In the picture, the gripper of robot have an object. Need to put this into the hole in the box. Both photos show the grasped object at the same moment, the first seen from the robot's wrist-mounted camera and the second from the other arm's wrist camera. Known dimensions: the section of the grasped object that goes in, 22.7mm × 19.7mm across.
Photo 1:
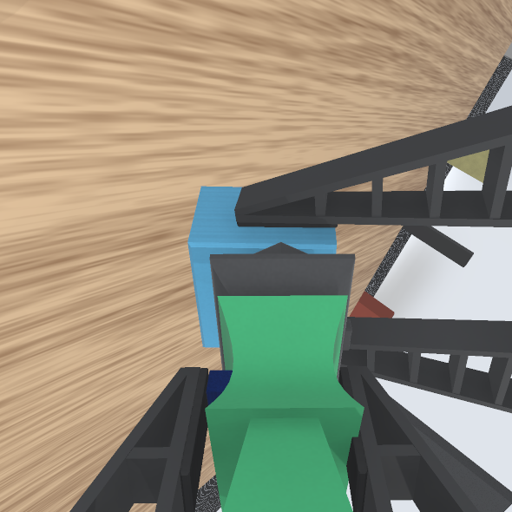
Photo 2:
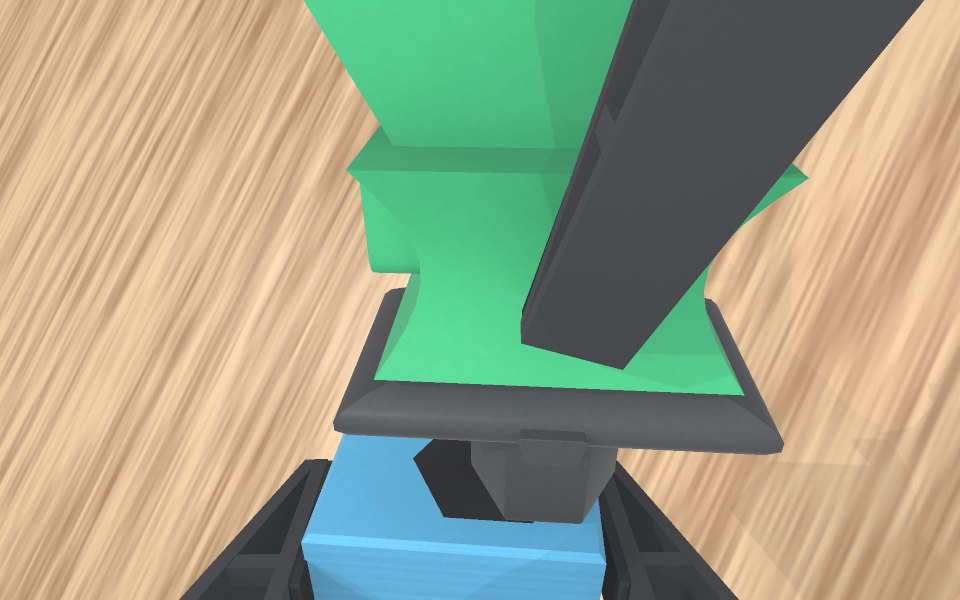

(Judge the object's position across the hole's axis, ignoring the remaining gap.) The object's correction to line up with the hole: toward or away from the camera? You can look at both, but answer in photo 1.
Away
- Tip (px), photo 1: (280, 271)
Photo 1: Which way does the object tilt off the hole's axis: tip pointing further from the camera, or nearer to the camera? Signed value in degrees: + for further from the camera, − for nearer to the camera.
-1
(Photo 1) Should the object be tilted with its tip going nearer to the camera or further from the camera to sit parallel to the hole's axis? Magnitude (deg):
Further, 1°
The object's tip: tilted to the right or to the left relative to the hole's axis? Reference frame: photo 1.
Left
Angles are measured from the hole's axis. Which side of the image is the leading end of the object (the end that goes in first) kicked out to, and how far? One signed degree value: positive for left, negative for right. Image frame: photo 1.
2°
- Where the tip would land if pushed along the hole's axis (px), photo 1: (280, 270)
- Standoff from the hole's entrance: 0.5 mm
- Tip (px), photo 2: (542, 472)
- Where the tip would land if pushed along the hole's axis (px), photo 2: (541, 474)
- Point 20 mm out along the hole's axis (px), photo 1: (271, 347)
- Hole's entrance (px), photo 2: (492, 463)
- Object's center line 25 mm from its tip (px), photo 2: (550, 346)
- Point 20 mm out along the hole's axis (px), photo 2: (495, 364)
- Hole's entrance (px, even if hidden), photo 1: (273, 291)
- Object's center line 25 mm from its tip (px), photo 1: (281, 345)
